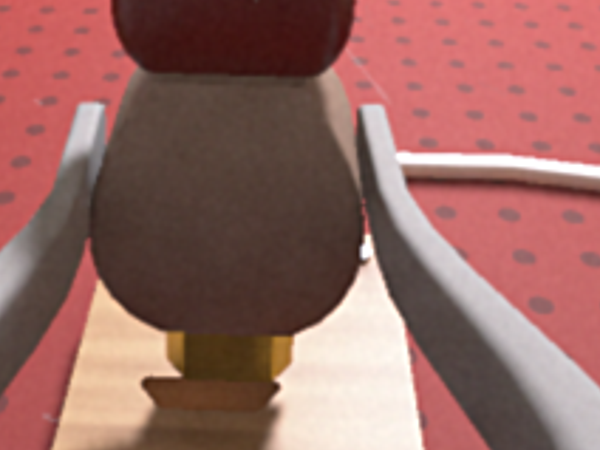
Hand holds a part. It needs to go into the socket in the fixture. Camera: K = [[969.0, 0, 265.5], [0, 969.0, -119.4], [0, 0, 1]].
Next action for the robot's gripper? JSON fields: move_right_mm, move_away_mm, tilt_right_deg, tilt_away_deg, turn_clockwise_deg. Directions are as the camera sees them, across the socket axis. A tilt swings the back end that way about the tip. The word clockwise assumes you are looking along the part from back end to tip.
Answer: {"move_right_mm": -2.3, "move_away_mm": -0.2, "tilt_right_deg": 0, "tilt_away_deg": 0, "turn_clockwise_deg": 0}
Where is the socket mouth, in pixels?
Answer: (210, 393)
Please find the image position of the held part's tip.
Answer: (228, 371)
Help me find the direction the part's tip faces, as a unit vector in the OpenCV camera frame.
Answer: [-0.02, 0.96, 0.29]
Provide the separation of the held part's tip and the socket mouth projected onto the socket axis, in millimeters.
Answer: 3.2
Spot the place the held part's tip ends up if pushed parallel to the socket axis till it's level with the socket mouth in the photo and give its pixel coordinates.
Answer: (228, 392)
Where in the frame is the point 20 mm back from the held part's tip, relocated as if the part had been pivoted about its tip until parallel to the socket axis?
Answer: (230, 235)
